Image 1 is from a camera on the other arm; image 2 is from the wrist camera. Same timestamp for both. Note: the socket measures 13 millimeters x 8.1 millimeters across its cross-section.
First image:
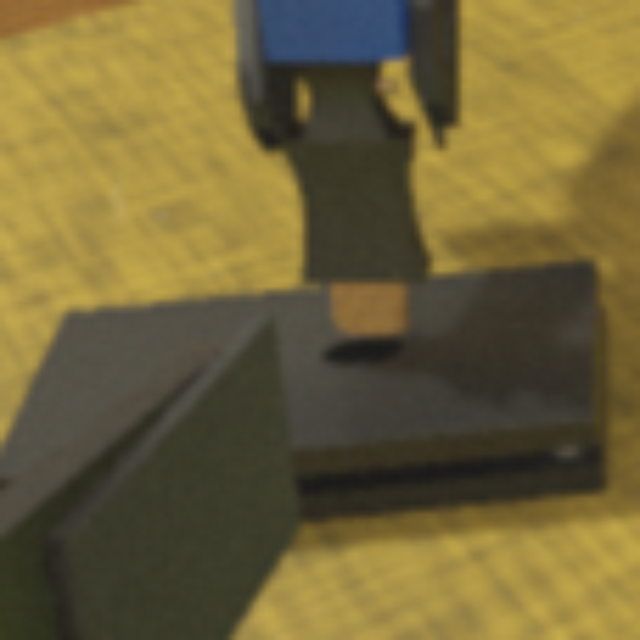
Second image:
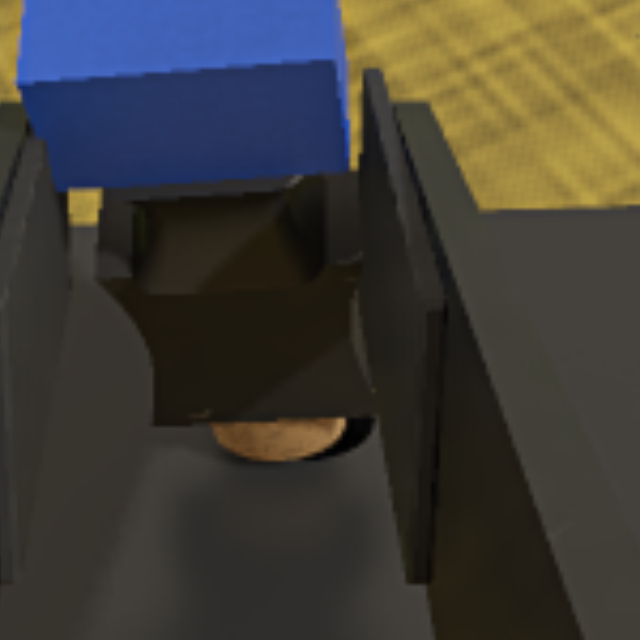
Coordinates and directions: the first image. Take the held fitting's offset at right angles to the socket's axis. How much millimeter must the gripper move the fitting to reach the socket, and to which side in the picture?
2.5 mm to the left
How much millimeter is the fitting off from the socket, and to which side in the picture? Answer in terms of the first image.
2.5 mm to the right
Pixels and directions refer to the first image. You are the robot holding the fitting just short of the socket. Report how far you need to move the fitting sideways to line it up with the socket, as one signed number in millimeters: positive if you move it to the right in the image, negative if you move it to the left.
-2.5 mm
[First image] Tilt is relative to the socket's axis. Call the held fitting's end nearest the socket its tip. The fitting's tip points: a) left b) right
a
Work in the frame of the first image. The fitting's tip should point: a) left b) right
b
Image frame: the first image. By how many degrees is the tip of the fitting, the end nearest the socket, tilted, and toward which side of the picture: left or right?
7° to the left
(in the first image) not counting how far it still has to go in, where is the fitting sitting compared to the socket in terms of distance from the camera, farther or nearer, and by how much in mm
farther, 1.9 mm
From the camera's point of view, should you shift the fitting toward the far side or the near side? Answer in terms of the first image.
The near side
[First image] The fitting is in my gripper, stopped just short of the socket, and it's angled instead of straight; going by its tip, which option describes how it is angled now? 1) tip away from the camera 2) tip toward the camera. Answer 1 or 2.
2
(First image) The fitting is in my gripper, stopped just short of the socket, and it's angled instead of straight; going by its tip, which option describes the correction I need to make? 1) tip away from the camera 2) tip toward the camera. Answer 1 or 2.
1
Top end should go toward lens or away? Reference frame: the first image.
toward
